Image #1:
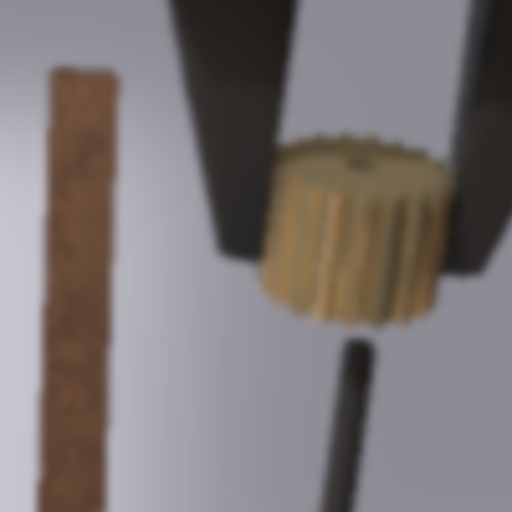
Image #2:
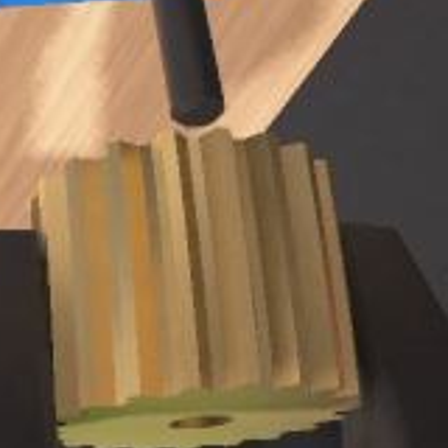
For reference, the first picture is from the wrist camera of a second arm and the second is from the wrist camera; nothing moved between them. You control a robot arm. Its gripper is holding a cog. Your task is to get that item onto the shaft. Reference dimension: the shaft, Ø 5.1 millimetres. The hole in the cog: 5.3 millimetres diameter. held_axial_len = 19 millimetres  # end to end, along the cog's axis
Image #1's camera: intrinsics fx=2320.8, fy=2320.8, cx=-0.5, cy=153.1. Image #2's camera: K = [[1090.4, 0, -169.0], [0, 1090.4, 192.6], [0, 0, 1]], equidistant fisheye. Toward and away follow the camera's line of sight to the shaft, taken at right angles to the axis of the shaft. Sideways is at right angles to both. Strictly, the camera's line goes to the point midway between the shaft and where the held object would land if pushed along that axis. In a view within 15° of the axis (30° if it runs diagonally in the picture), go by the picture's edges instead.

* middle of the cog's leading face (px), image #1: (346, 290)
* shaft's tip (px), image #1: (360, 342)
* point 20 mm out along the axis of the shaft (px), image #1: (378, 212)
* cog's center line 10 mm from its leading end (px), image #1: (355, 226)
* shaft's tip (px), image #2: (199, 117)
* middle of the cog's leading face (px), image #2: (180, 195)
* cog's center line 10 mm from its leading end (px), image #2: (192, 309)
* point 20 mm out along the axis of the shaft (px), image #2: (231, 334)
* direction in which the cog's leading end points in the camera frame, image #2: [0.02, -0.92, 0.40]
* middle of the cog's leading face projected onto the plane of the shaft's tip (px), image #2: (168, 115)
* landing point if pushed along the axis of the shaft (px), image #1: (339, 340)
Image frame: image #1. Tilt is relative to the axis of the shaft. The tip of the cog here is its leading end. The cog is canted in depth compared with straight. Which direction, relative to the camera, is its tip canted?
Away from the camera
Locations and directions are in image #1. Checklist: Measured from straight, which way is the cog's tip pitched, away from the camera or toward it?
The tip is pitched 2° away from the camera.
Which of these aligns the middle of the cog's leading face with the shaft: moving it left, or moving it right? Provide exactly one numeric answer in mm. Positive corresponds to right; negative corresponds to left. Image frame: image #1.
3
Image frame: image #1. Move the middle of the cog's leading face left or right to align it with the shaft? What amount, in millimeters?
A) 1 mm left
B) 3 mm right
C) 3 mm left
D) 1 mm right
B
